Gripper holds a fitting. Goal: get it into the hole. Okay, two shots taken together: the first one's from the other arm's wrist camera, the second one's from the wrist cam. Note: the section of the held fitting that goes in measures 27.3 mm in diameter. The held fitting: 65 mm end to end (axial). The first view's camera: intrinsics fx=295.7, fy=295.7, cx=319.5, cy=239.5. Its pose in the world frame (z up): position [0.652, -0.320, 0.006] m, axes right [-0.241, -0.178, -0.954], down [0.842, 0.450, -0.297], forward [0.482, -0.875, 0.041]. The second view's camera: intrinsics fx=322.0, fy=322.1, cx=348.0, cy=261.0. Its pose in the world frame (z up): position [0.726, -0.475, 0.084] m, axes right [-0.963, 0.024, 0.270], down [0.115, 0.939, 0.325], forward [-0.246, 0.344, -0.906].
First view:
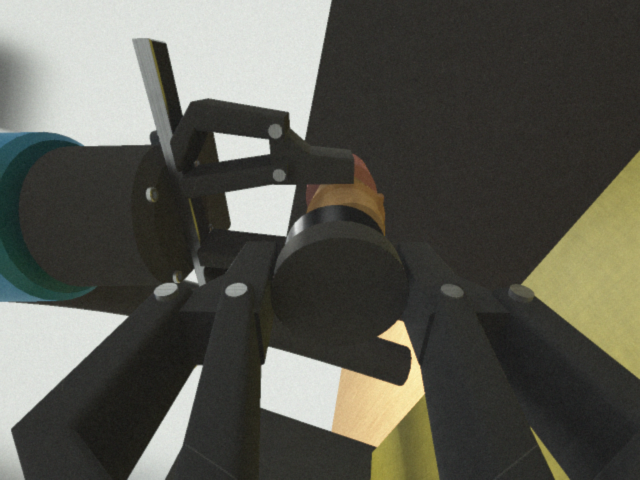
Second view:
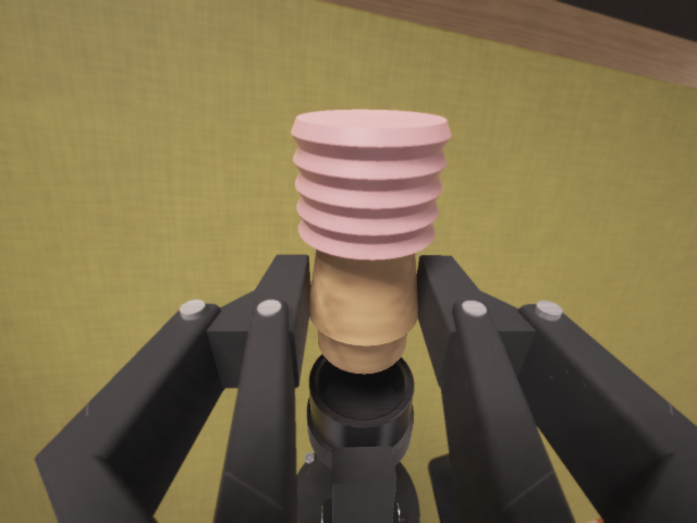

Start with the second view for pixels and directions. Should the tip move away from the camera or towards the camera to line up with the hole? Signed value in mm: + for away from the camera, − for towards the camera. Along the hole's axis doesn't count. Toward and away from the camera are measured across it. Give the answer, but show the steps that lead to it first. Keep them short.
The second view: tip at (361, 340), hole at (361, 377)
The first view: tip at (348, 235), hole at (335, 250)
Let g be the gap along the axis, d the offset away from the second view's camera, and s the offset to the right in the second view
s ≈ -0.4 mm
In the second view it looks 10.7 mm out along the axis: 0.64 g + 0.77 d = 10.7
In the first view it looks 5.2 mm across the axis (right is positive): 1.0 d + 0.01 s = 5.2
Solving: g = 10.5 mm, d = 5.2 mm
Answer: -5.2

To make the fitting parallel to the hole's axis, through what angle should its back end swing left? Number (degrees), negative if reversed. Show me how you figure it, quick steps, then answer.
Tip at (361, 340)
50 mm back along its center line: (368, 184)
If it were straight, that would be at (368, 184)
The difference has a component of 0.0 px right
At about 4.25 px/mm, that's 0.0 / 4.25 = 0.0 mm
Its back end leans asin(0.0 / 50) = 0° that way
Answer: 0
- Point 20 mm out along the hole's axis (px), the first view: (332, 224)
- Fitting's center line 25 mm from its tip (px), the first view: (343, 209)
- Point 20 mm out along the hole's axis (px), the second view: (363, 329)
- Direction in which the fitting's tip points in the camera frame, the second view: [-0.01, 0.86, 0.51]
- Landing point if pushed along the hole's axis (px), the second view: (360, 364)
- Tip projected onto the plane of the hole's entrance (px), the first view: (351, 250)
